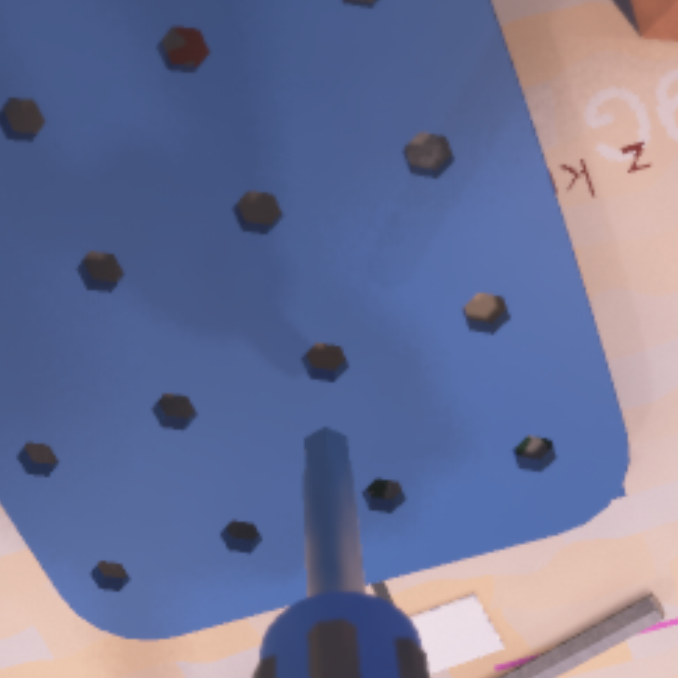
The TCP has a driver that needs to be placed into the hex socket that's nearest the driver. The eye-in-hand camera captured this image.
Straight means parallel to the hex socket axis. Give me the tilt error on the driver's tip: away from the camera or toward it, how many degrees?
Away from the camera, 3°
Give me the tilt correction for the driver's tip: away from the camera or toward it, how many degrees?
Toward the camera, 3°
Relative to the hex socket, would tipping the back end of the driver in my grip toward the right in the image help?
No
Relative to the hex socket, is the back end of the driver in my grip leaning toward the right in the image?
Yes
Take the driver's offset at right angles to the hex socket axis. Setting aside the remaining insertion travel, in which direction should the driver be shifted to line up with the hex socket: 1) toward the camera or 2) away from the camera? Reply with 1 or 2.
1
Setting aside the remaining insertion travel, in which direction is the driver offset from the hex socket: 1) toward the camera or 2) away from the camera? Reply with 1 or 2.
2
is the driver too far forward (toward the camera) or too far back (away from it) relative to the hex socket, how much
too far back, 3.9 mm
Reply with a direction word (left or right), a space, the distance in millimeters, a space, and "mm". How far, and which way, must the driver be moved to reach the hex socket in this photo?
left 1.8 mm
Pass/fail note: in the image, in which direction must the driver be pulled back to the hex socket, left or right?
Left
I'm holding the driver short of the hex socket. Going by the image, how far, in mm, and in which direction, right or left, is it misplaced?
1.8 mm, right
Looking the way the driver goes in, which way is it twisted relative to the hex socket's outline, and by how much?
Clockwise, 20°
